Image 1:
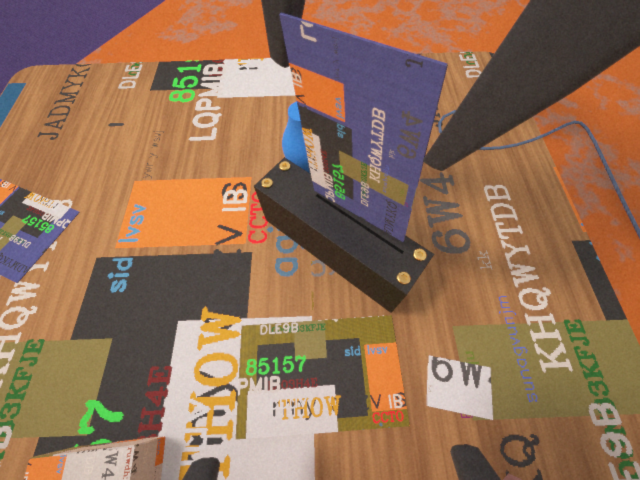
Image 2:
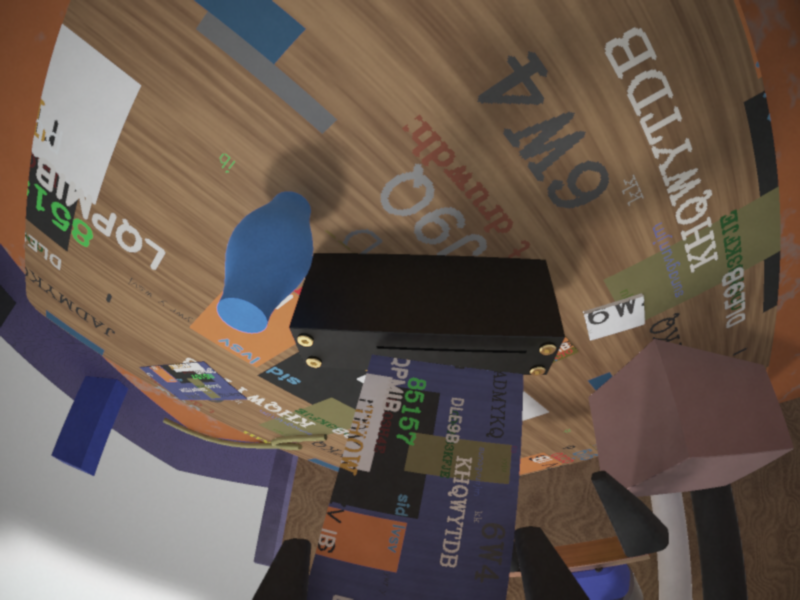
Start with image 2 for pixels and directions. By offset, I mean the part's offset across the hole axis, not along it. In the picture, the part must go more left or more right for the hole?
More right
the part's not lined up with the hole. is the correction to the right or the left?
to the right
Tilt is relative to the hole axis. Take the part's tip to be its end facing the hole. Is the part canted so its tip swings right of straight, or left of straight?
Right
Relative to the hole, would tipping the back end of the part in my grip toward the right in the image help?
Yes
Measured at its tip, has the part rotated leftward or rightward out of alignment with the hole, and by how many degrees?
Rightward, 6.7°
